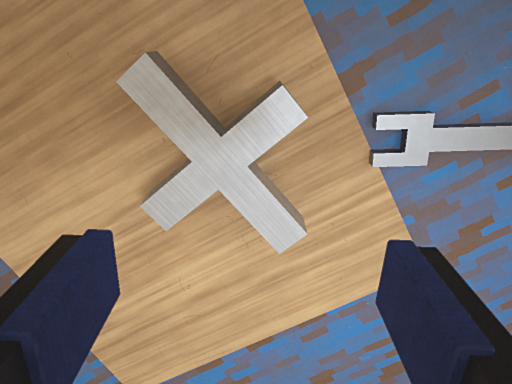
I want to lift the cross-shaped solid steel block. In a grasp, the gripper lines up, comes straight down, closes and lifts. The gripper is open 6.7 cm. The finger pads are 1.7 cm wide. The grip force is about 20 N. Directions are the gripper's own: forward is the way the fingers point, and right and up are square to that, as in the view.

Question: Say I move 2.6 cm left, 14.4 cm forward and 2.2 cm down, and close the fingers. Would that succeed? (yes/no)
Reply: no
